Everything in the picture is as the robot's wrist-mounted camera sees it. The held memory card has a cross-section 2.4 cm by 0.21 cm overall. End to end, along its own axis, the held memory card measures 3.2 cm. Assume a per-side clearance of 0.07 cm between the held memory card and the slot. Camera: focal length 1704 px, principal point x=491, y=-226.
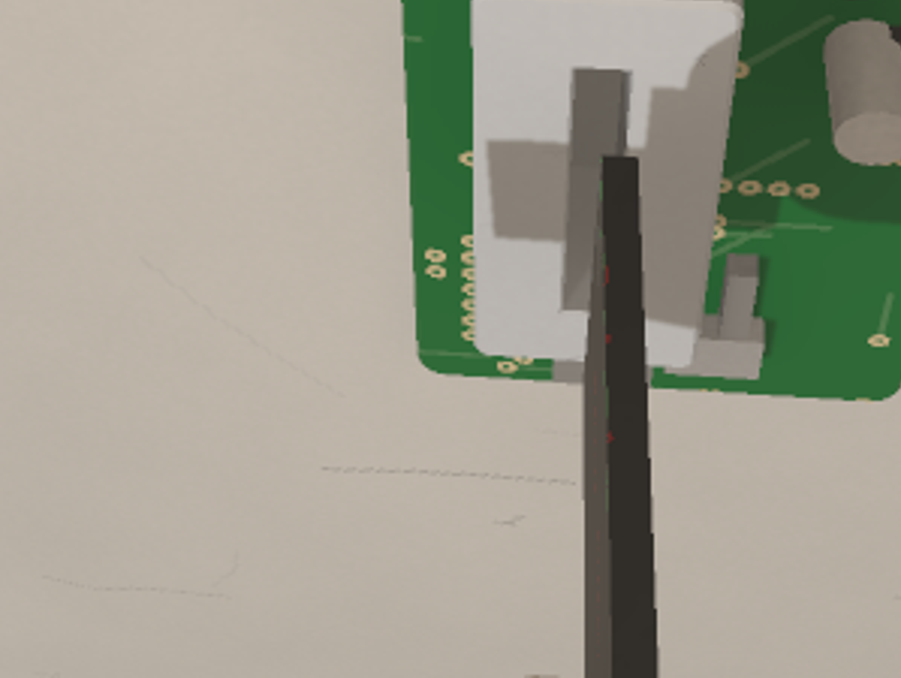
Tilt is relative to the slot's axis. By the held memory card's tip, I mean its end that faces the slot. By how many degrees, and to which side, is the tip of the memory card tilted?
2° to the left
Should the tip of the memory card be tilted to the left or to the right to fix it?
The tip should be tilted to the right.
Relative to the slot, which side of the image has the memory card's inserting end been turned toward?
Left
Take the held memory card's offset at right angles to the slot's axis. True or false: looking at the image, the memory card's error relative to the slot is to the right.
True
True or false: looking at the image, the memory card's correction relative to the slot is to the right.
False
